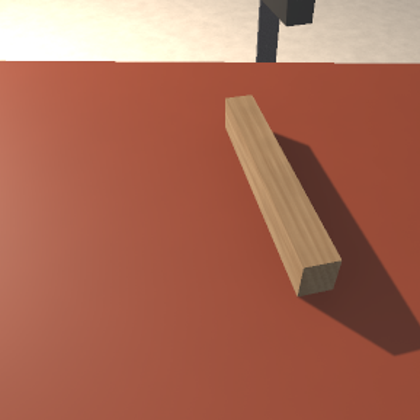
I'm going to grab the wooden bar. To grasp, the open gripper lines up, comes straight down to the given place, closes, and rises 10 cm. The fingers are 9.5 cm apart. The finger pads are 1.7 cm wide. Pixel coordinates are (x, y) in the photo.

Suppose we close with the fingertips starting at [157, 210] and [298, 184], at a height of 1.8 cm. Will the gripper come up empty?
No
